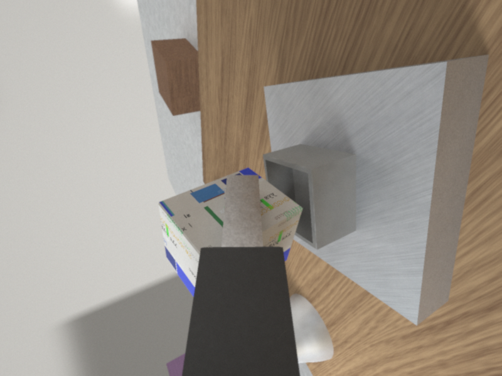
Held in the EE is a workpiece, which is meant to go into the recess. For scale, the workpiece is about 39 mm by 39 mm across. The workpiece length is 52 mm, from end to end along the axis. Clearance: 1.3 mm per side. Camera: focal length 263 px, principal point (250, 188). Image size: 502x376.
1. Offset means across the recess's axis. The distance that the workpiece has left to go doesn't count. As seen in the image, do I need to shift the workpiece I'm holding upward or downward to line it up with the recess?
upward
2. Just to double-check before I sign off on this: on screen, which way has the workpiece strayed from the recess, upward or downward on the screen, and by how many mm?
Downward, 4.0 mm
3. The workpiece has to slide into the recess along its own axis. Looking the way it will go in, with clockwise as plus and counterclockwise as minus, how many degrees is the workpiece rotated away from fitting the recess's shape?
+22°
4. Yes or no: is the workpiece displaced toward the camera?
Yes
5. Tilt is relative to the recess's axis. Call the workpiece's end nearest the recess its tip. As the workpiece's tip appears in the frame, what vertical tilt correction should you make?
Tip tilted down
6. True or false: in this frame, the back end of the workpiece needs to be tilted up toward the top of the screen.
True
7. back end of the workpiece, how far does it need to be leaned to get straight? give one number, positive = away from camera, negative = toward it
+10°
